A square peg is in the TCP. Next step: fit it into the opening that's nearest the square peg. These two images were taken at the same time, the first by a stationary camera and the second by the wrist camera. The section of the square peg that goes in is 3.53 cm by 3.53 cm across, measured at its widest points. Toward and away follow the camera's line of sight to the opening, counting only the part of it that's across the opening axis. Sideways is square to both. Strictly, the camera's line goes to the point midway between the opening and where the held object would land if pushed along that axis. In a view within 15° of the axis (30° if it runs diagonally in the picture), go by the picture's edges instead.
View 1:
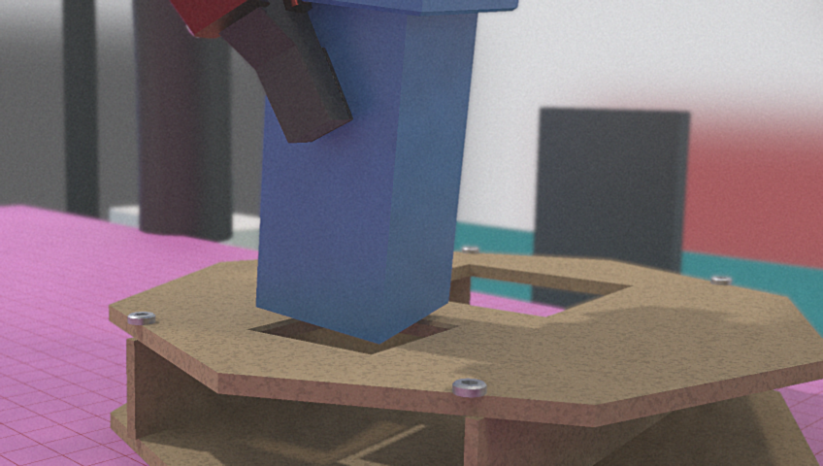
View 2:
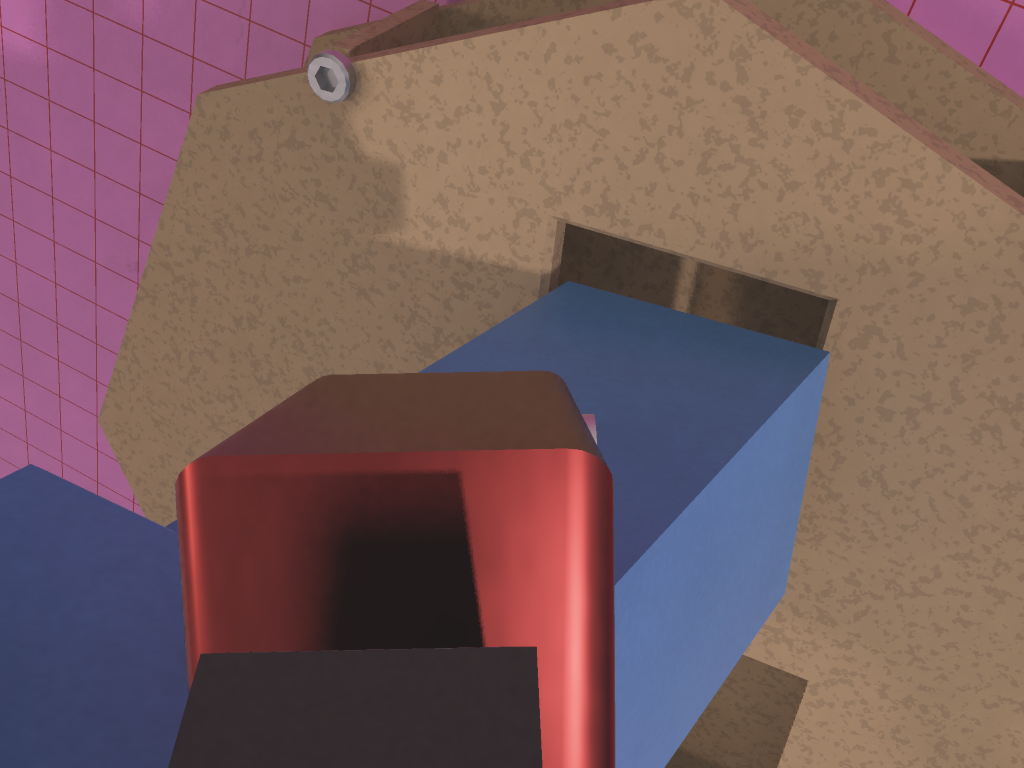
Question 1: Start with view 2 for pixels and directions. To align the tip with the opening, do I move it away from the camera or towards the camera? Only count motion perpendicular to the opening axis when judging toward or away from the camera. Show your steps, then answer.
View 2: tip at (676, 437), opening at (662, 379)
View 1: tip at (354, 304), opening at (355, 327)
Let g be the gap along the axis, d the offset away from view 2's camera, and s the offset to the right in view 2
s ≈ 5.6 mm
In view 2 it looks 5.4 mm out along the axis: 0.59 g + 0.81 d - 0.03 s = 5.4
In view 1 it looks 5.7 mm out along the axis: 0.97 g + 0.13 d + 0.18 s = 5.7
Solving: g = 4.3 mm, d = 3.7 mm
Answer: Towards

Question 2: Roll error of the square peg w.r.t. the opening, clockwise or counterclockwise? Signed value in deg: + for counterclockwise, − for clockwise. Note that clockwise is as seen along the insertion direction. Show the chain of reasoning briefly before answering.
Across its tip, its midline runs from (560, 399) to (806, 479)
Matched to the opening, that would run from (562, 387) to (802, 492)
So it's rolled about 6° counterclockwise
Answer: 6

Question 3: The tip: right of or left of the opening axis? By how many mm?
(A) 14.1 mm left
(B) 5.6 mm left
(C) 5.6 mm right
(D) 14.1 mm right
C

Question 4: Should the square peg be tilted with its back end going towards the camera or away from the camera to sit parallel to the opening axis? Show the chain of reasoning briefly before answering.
If it were straight, the square peg would be seen about 38° from end-on
It's seen about 36° from end-on
Its back end leans 38 - 36 = 2° towards the camera, so its tip points away from the camera
Answer: Away

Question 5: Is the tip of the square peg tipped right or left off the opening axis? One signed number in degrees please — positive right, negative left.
9

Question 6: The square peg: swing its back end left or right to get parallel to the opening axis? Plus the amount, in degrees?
Right, 9 degrees
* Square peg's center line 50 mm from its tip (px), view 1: (369, 108)
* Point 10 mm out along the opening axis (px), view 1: (356, 287)
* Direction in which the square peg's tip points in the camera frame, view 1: [-0.09, 0.95, 0.29]
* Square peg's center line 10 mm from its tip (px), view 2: (642, 470)
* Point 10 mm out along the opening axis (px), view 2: (636, 418)
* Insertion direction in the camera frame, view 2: [0.42, -0.50, 0.76]
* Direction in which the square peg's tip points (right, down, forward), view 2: [0.54, -0.37, 0.76]
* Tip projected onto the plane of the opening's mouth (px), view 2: (686, 420)
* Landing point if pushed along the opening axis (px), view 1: (354, 321)
